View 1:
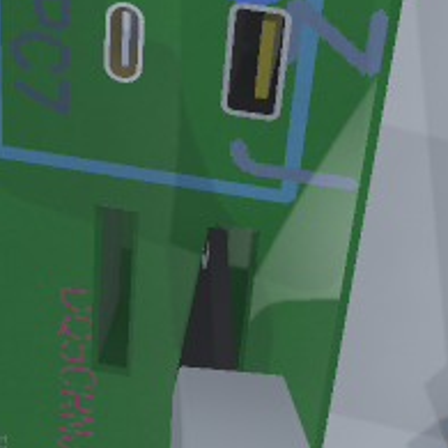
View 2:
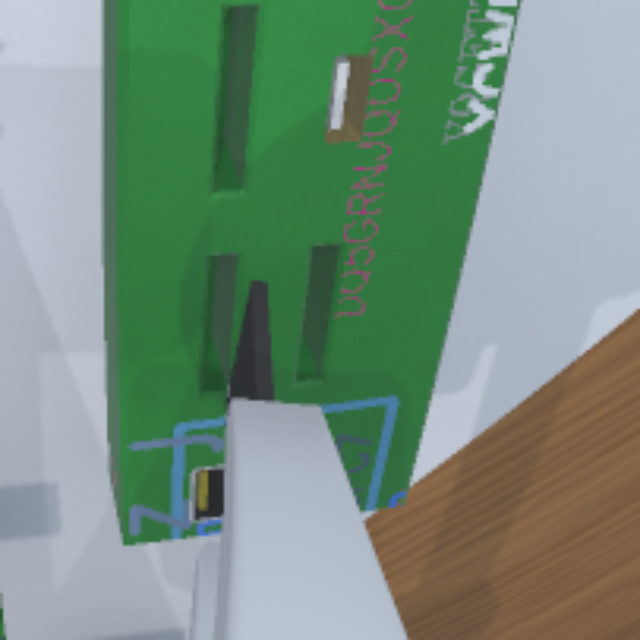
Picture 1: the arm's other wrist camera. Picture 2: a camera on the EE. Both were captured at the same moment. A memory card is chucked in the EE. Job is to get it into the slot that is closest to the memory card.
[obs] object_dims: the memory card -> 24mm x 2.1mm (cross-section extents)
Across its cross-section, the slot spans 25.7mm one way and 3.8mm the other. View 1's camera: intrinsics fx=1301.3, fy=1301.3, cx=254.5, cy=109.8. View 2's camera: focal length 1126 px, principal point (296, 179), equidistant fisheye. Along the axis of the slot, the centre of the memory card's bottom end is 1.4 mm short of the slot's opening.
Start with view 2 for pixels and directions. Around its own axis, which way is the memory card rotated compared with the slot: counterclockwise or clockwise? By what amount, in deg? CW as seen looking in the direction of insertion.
6° clockwise
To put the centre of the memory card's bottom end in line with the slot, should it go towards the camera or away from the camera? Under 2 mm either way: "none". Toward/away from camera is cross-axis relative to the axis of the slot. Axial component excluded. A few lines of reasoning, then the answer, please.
View 2: leading end at (244, 345), slot at (220, 329)
View 1: leading end at (200, 304), slot at (228, 313)
Let g be the gap along the axis, d the offset away from view 2's camera, and s the offset to the right in view 2
s ≈ 2.6 mm
In view 2 it looks 3.1 mm out along the axis: 0.7 g + 0.71 d - 0.01 s = 3.1
In view 1 it looks -0.3 mm out along the axis: 0.69 g - 0.68 d + 0.26 s = -0.3
Solving: g = 1.5 mm, d = 2.9 mm
Answer: Towards
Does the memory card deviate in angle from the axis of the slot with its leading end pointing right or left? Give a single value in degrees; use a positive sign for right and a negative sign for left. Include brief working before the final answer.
Leading end at (244, 345)
10 mm back along its center line: (246, 397)
If it were straight, that would be at (261, 396)
The difference has a component of 14.3 px left
At about 7.55 px/mm, that's 14.3 / 7.55 = 1.9 mm
Its back end leans asin(1.9 / 10) = 11° that way, so its leading end points right
Answer: 11
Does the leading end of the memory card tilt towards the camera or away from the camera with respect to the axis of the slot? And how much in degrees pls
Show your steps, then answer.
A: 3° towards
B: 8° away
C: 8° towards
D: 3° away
Leading end at (244, 345)
10 mm back along its center line: (246, 397)
If it were straight, that would be at (261, 396)
The difference has a component of 2.8 px towards the camera
At about 5.01 px/mm, that's 2.8 / 5.01 = 0.6 mm
Its back end leans asin(0.6 / 10) = 3° that way, so its leading end points away from the camera
Answer: D
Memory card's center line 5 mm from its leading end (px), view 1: (201, 333)
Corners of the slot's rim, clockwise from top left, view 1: (220, 229), (253, 234), (235, 390), (205, 385)
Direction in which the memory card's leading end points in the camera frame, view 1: [-0.06, -0.57, 0.82]
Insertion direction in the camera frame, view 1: [0.14, -0.55, 0.82]
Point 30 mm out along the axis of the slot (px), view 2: (272, 496)
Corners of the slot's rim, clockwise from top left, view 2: (210, 258), (239, 256), (228, 393), (203, 396)
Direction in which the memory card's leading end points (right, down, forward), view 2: [-0.06, -0.57, 0.82]
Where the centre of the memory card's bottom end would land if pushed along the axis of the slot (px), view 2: (242, 338)
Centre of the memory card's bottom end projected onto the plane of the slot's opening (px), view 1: (202, 296)
